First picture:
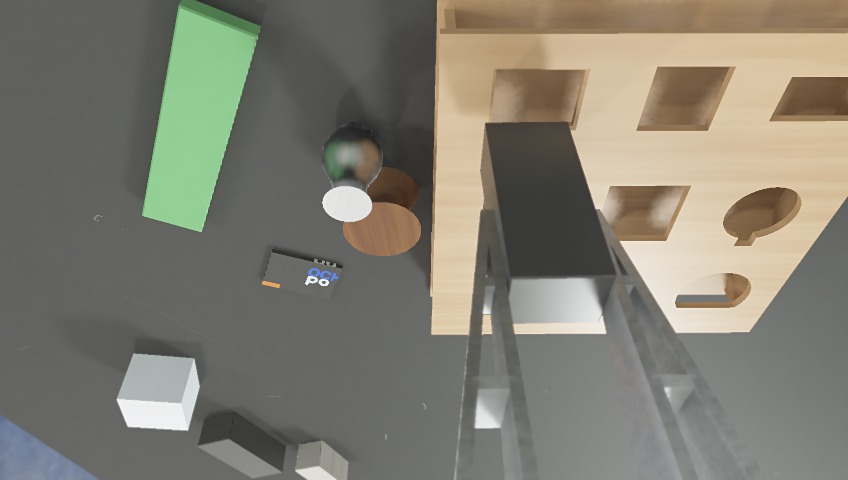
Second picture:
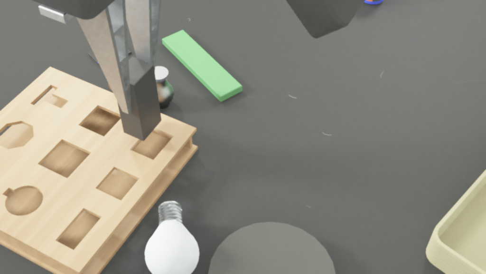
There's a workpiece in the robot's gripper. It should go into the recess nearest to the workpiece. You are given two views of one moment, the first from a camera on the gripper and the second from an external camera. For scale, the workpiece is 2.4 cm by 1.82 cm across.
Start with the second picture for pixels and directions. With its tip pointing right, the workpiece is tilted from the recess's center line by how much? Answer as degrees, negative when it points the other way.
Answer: 0
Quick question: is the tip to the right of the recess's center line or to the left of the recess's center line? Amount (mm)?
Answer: 4.9 mm left
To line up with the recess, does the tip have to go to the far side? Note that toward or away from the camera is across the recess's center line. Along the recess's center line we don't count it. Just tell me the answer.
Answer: no
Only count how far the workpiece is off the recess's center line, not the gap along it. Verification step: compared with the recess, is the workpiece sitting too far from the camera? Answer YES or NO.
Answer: YES
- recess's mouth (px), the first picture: (536, 100)
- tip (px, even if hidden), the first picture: (522, 146)
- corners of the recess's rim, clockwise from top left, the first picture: (496, 71), (586, 71), (573, 127), (490, 128)
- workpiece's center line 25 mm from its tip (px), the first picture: (535, 203)
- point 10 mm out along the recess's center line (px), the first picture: (541, 120)
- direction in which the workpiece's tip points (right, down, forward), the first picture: [-0.03, -0.73, 0.68]
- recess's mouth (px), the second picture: (152, 142)
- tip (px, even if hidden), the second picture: (142, 126)
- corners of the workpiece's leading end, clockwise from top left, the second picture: (142, 113), (160, 121), (143, 141), (124, 132)
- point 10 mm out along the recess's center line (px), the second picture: (150, 134)
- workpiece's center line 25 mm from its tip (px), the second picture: (138, 103)
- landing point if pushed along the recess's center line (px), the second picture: (144, 134)
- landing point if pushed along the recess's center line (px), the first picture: (518, 128)
